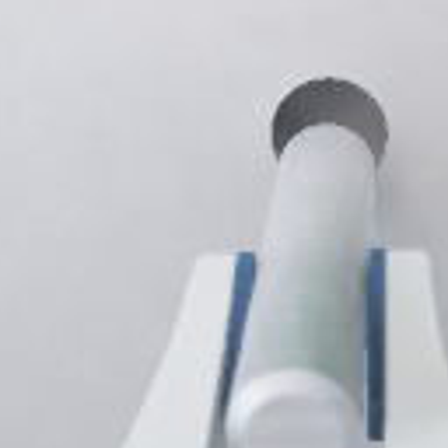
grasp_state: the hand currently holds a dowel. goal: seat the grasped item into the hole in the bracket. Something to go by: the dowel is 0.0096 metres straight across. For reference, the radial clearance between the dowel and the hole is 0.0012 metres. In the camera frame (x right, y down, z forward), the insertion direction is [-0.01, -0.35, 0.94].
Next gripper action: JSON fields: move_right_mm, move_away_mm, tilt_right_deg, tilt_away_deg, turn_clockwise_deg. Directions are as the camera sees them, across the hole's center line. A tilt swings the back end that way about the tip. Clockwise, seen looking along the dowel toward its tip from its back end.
{"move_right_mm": -0.2, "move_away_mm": -2.2, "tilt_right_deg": 0, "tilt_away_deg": 0, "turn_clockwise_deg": 0}
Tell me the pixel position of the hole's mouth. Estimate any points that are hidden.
(329, 134)
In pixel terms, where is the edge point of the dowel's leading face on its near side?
(332, 133)
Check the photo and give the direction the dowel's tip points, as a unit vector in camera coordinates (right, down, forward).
[-0.01, -0.35, 0.94]
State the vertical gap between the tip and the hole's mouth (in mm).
3.7
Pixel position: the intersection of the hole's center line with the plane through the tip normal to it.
(328, 145)
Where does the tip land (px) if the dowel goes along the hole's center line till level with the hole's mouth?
(329, 155)
